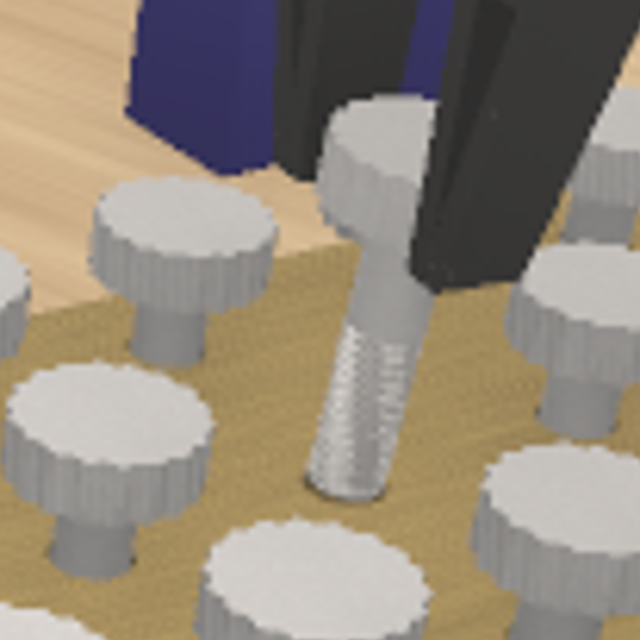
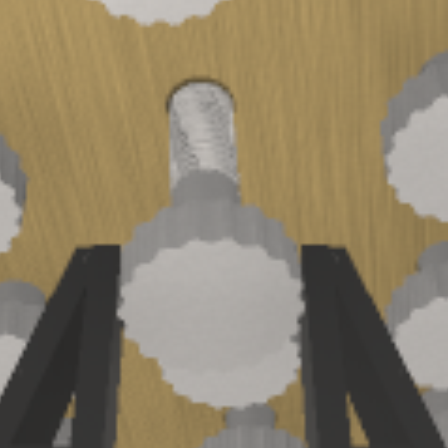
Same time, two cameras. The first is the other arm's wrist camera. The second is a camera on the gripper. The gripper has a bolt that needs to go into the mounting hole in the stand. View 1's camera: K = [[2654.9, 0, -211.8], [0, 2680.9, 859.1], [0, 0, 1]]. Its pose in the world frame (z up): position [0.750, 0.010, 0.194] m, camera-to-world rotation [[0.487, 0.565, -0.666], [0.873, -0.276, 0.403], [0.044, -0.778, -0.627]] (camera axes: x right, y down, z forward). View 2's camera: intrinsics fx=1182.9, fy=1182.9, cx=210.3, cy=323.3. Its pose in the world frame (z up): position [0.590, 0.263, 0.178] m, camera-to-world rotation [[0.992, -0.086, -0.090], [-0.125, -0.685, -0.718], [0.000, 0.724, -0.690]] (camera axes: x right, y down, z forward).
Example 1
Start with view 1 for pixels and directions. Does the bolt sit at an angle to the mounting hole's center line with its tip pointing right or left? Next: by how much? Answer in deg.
Left, 3°
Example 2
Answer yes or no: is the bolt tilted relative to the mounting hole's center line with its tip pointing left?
Yes
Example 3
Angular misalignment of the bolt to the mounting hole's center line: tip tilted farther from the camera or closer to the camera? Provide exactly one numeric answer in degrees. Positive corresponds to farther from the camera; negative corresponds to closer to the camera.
1
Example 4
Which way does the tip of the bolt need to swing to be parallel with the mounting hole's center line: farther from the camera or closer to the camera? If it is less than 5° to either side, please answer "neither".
neither
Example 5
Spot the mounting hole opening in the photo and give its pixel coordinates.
x=345, y=483
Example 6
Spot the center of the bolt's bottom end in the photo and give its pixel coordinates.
x=345, y=480
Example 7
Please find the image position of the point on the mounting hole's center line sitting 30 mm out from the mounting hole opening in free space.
x=401, y=202
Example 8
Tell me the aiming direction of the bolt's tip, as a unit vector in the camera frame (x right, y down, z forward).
[-0.09, 0.76, 0.64]
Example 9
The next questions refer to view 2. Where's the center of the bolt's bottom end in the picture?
x=200, y=107
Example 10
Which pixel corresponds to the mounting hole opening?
x=200, y=106
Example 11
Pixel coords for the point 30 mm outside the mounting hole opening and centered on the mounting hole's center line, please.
x=198, y=274
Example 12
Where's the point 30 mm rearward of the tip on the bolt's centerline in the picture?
x=209, y=270
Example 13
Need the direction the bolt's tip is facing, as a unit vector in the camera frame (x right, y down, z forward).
[-0.04, -0.70, 0.71]
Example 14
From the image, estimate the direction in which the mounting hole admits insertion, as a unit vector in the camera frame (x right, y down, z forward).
[0.00, -0.72, 0.69]
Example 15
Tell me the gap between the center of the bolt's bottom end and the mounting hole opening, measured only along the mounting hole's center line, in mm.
0.3 mm
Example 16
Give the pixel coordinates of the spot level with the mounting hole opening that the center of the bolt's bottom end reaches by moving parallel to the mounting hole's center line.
x=200, y=106
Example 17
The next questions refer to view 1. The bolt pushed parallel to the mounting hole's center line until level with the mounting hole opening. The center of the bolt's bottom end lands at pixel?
x=344, y=483
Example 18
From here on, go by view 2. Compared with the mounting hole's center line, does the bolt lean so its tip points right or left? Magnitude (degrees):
Left, 2°
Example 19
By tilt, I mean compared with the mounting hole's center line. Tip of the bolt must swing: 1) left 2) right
2
